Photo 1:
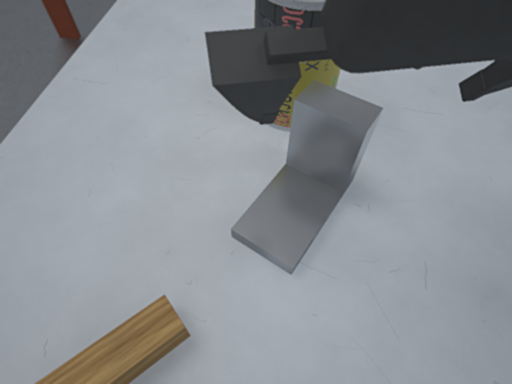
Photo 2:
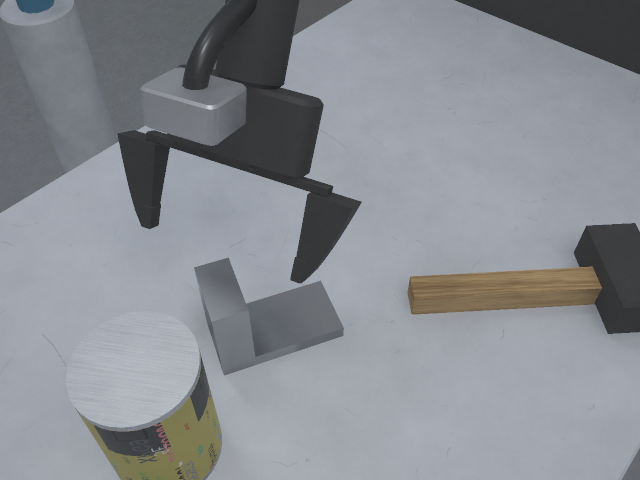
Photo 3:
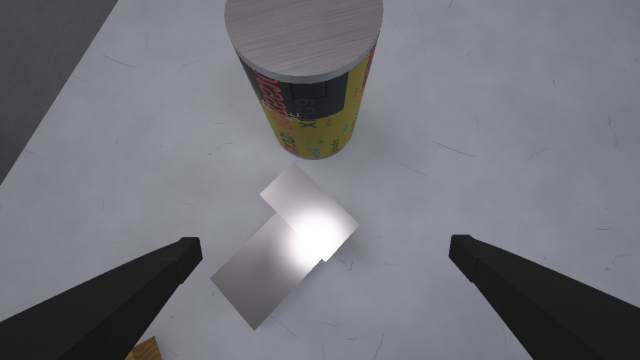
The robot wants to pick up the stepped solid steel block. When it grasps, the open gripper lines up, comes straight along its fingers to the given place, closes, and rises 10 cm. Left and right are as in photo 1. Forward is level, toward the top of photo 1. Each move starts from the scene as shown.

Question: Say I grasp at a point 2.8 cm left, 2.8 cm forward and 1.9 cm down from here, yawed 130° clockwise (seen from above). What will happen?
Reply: A finger hits the can on the way in.

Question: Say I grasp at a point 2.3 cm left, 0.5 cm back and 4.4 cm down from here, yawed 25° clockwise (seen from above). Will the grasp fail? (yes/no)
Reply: yes
